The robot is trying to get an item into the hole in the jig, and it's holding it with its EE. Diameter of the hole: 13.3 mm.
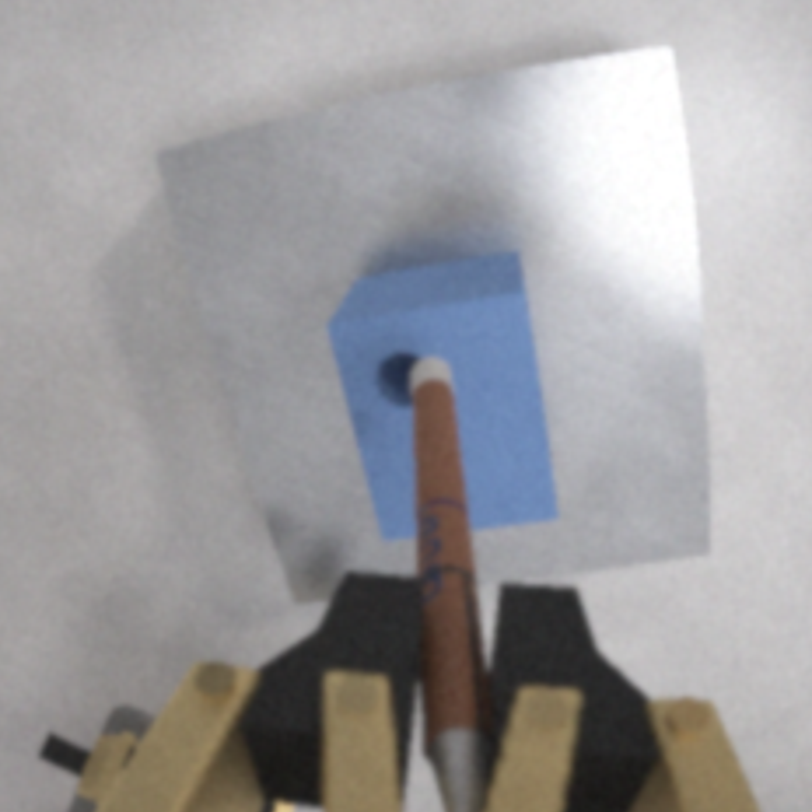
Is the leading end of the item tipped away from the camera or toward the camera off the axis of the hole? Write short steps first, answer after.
Leading end at x=431, y=373
50 mm back along its center line: x=442, y=517
If it were straight, that would be at x=405, y=496
The difference has a component of 13.6 px away from the camera
At about 5.71 px/mm, that's 13.6 / 5.71 = 2.4 mm
Its rear end leans asin(2.4 / 50) = 3° that way, so its leading end points toward the camera
=> toward
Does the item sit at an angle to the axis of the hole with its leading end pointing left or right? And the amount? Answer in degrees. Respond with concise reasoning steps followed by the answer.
Leading end at x=431, y=373
50 mm back along its center line: x=442, y=517
If it were straight, that would be at x=405, y=496
The difference has a component of 41.4 px right
At about 6.68 px/mm, that's 41.4 / 6.68 = 6.2 mm
Its rear end leans asin(6.2 / 50) = 7° that way, so its leading end points left
=> left, 7°
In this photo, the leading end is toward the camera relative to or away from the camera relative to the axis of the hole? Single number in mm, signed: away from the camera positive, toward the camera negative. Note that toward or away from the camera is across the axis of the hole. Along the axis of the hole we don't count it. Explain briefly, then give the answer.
Leading end at x=431, y=373, hole at x=404, y=381
Gap along the axis ≈ 16.5 mm
Pushed straight in, it lands at x=436, y=346
Its miss has a component of 42.0 px toward the camera
Scale that way ≈ 4.11 px/mm
Offset = 42.0 / 4.11 = 10.2 mm
=> -10.2
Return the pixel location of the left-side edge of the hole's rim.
x=376, y=374
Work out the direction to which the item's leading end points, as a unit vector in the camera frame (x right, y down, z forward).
[-0.01, -0.52, 0.85]
